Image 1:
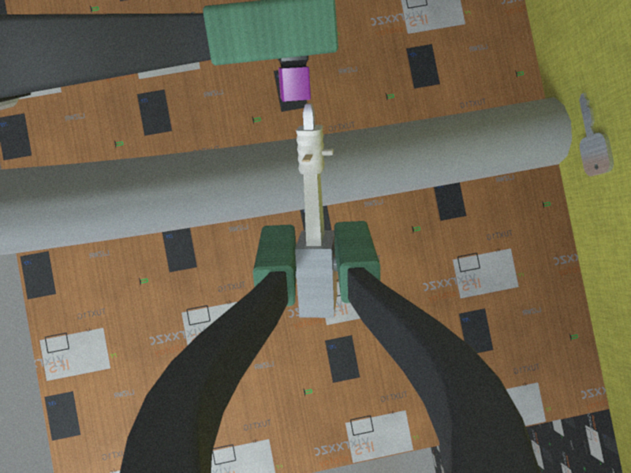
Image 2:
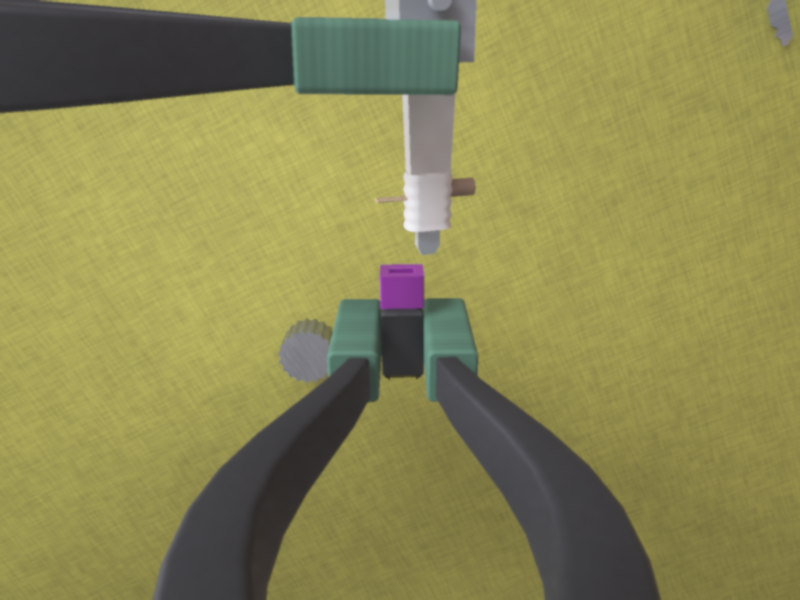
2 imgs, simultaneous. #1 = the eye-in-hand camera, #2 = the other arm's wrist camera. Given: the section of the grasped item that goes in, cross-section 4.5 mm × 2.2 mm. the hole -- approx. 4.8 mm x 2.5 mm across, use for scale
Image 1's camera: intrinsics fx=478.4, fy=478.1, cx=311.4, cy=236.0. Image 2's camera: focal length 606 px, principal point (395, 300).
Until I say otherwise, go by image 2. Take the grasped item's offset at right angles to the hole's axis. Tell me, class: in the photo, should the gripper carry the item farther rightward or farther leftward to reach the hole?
It should carry it farther leftward.
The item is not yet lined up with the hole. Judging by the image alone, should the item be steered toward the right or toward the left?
Toward the left
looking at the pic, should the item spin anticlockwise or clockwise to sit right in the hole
clockwise
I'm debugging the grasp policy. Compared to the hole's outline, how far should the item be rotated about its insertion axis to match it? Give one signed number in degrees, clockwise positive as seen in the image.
14°
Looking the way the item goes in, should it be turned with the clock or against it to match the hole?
With it
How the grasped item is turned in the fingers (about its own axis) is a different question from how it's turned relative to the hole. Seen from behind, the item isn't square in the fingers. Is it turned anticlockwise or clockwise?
anticlockwise
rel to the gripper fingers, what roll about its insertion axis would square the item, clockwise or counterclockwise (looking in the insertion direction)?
clockwise
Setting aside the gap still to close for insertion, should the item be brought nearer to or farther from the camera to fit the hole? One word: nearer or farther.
nearer
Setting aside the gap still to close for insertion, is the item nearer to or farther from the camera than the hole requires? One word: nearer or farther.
farther
